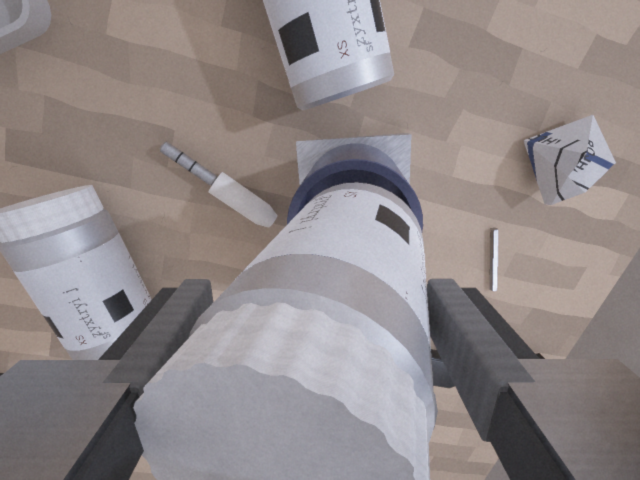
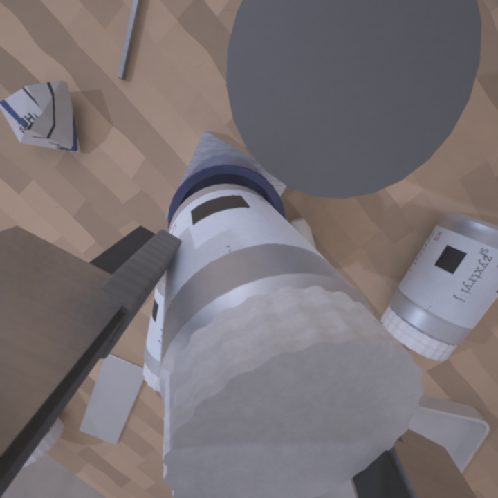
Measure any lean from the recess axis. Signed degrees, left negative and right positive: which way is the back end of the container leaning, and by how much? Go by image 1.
-9°
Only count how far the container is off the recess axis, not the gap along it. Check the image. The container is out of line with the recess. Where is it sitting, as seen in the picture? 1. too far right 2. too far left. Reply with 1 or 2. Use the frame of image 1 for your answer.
1
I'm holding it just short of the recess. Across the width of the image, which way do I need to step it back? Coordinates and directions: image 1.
To the left.
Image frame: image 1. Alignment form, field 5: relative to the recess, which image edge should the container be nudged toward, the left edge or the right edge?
Left edge
